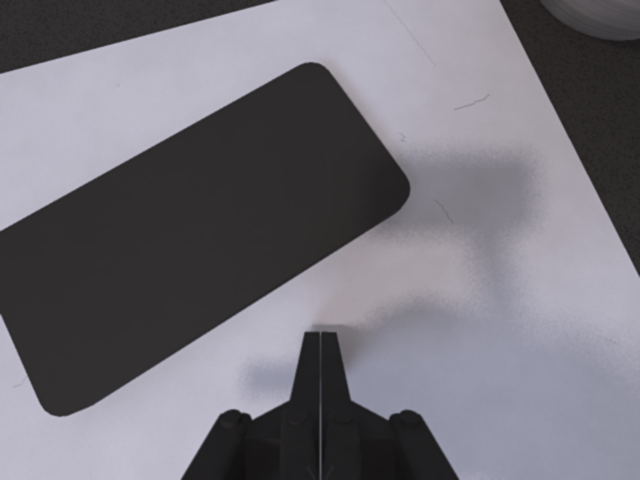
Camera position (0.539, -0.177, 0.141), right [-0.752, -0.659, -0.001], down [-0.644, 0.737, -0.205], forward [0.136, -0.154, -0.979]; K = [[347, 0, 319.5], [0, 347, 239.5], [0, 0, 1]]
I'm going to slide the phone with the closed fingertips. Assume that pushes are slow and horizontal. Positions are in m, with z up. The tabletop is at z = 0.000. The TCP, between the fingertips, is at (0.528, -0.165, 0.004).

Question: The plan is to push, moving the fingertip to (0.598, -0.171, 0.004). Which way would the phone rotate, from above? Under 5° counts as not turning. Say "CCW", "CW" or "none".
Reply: none

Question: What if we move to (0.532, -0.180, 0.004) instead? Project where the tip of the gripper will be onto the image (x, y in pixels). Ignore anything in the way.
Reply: (340, 319)

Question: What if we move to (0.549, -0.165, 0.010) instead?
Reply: (278, 320)

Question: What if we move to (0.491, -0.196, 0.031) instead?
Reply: (480, 372)

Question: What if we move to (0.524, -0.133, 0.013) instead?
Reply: (268, 441)
